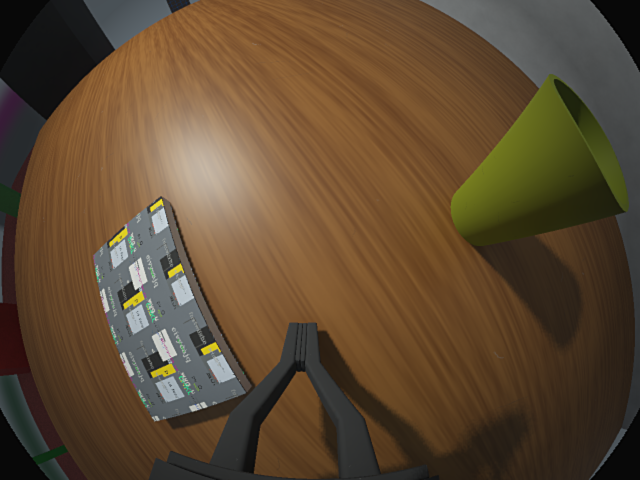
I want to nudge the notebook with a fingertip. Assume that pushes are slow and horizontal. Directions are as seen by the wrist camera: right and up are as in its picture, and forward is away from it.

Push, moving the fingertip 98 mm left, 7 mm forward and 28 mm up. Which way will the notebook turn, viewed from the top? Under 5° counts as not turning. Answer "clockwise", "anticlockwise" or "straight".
anticlockwise

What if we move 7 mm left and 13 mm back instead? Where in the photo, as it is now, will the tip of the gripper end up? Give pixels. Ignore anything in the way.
(288, 337)

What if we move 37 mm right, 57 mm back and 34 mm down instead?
(384, 443)
